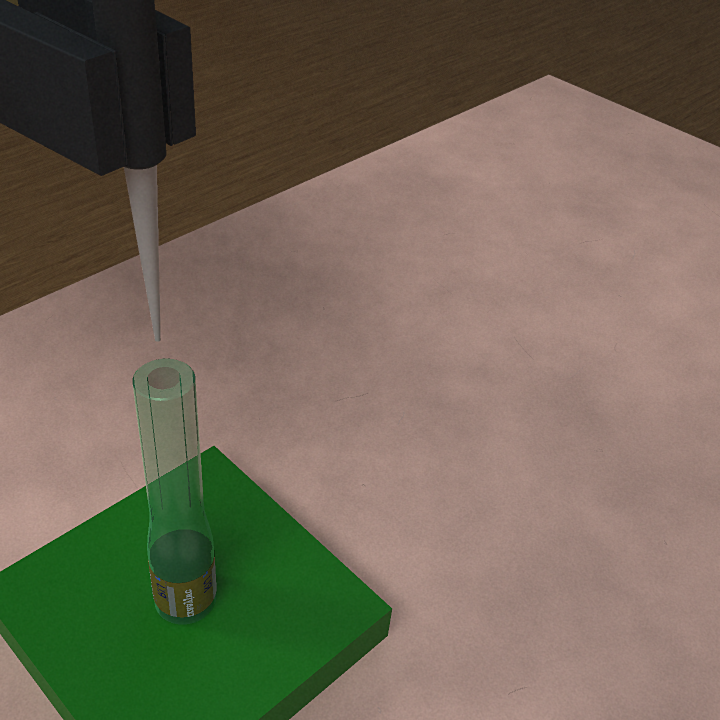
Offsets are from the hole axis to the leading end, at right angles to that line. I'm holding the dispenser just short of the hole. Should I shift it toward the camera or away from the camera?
I should shift it toward the camera.

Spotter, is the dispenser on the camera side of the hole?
No

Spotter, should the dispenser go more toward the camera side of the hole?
Yes
